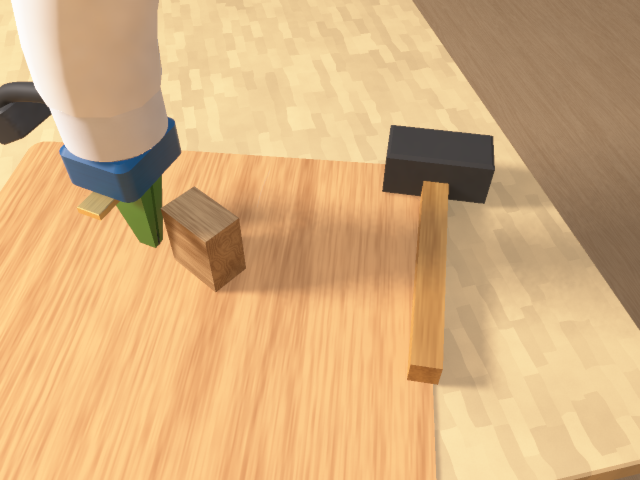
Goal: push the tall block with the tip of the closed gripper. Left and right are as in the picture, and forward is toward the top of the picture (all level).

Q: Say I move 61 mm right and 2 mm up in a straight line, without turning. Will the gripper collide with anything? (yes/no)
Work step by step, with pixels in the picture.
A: Path of the gripper's tip: (151, 241) to (225, 240)
Height above the table: 15 mm to 17 mm
After 6 mm, a finger hits the tall block at (163, 206).
Answer: yes
